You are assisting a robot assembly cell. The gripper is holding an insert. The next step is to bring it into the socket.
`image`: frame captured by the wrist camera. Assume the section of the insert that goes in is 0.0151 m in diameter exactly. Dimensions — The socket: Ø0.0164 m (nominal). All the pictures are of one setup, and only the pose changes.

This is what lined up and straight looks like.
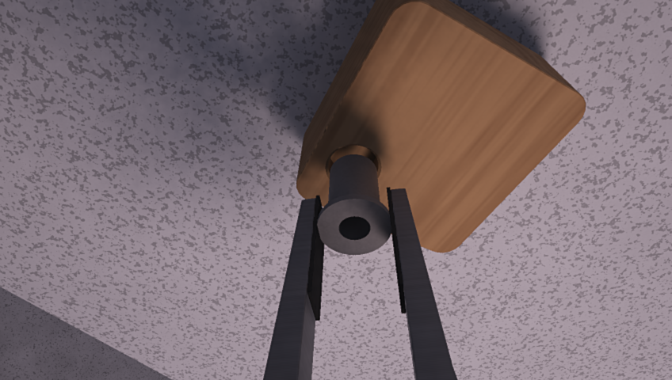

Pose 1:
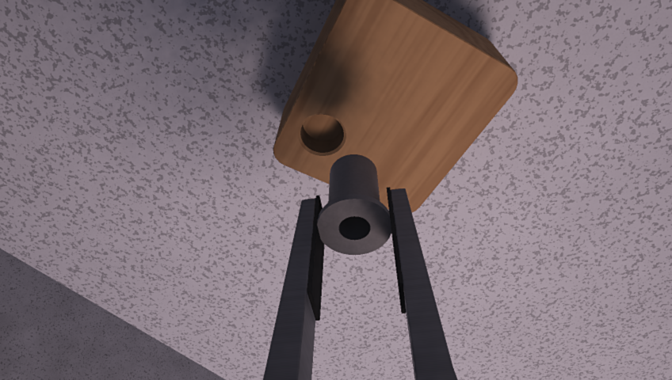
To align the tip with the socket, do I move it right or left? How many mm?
11.4 mm left

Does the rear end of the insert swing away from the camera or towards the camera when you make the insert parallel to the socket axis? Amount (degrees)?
0°

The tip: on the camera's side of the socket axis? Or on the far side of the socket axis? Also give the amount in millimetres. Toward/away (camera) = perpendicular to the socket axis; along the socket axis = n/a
2.5 mm to the camera's side

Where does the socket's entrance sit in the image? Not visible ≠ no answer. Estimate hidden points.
(322, 135)

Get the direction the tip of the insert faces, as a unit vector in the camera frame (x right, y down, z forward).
[0.01, -0.61, 0.80]

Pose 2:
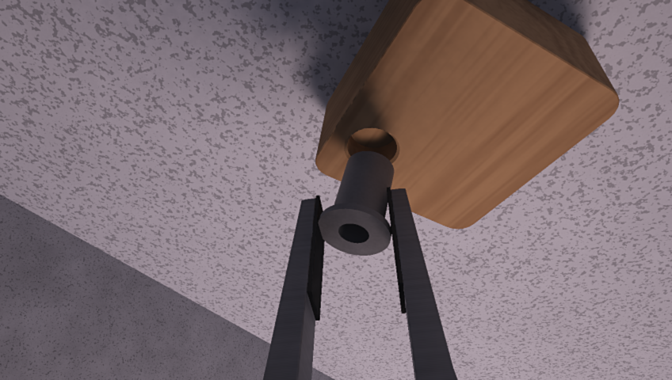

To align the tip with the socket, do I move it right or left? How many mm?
0.0 mm

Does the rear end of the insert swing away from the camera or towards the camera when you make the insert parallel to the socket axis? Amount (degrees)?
0°

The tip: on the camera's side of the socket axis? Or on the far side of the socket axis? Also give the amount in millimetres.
0.1 mm to the far side

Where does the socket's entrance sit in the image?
(371, 149)

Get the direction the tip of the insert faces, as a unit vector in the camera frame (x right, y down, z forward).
[0.22, -0.72, 0.66]

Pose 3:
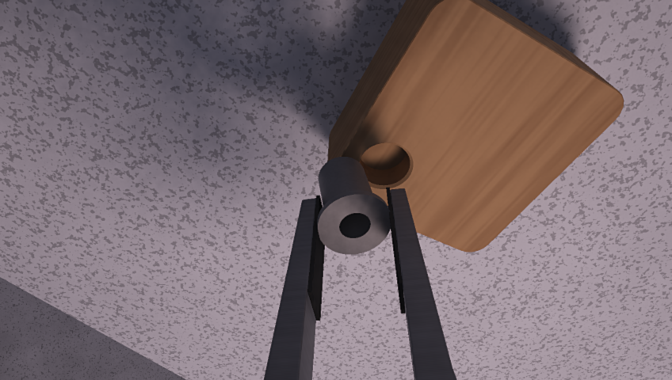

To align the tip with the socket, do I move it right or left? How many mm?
14.0 mm right

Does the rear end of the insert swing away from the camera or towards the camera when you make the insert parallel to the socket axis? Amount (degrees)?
4° away

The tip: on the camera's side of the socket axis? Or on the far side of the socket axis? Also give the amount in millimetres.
1.4 mm to the far side

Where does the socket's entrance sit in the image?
(384, 166)

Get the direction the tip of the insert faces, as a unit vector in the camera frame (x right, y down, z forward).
[-0.14, -0.54, 0.83]

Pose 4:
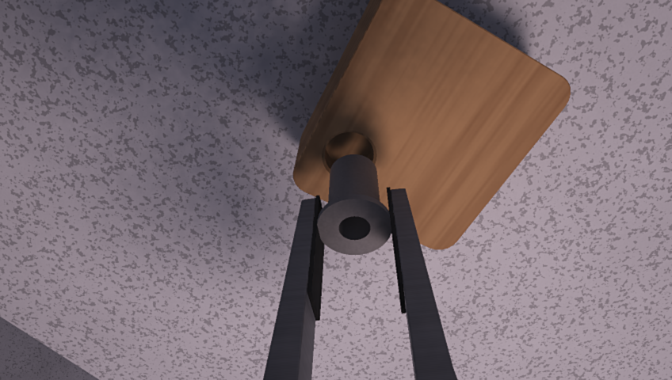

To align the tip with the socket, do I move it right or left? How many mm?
1.1 mm left

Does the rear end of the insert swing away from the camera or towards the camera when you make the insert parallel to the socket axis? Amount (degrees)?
8° towards

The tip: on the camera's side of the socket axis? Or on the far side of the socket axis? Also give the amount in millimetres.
2.8 mm to the far side

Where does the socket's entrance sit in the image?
(349, 156)

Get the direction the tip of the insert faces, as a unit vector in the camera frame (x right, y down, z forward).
[0.01, -0.61, 0.80]

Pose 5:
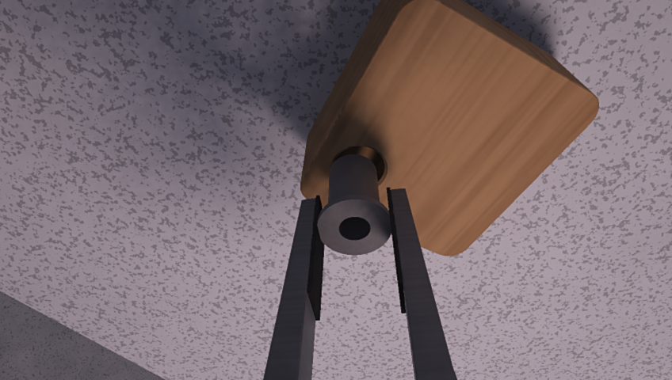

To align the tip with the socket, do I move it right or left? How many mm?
1.9 mm right

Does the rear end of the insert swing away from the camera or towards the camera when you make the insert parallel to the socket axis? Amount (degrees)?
0°

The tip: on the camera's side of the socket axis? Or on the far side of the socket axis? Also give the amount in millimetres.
1.5 mm to the far side

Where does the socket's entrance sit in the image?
(359, 169)

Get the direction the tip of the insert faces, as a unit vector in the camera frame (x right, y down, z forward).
[0.01, -0.61, 0.79]

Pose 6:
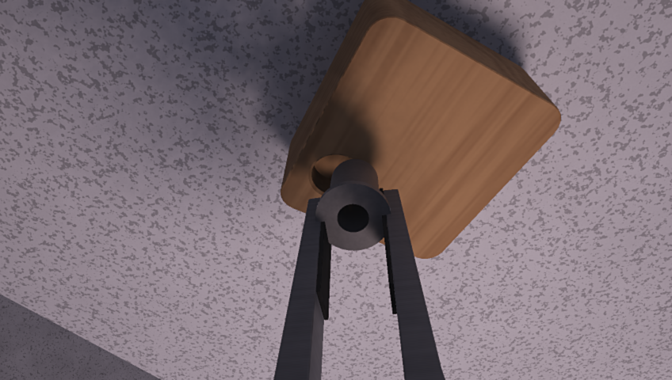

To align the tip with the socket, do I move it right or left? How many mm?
6.2 mm left

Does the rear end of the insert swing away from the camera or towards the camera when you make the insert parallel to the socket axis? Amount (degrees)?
12° away

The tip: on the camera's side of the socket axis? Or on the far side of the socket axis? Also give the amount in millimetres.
1.2 mm to the camera's side

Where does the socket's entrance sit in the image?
(335, 177)

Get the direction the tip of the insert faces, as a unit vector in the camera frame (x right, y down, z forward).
[0.05, -0.42, 0.91]

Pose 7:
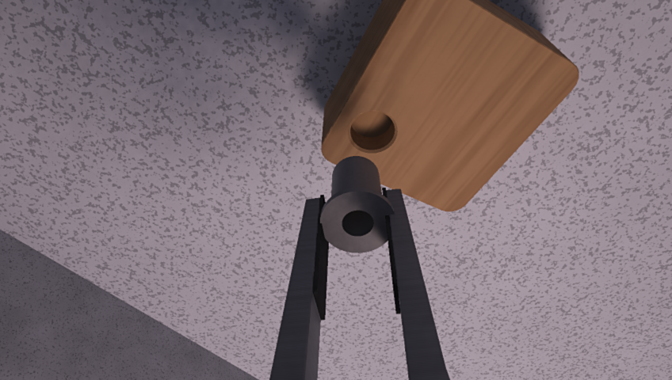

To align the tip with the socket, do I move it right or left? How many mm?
6.8 mm right

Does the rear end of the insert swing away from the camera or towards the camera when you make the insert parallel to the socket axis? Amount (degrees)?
7° away

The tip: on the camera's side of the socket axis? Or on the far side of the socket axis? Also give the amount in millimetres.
0.6 mm to the far side

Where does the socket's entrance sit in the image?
(372, 132)

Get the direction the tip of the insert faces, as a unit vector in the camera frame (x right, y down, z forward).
[0.01, -0.52, 0.85]
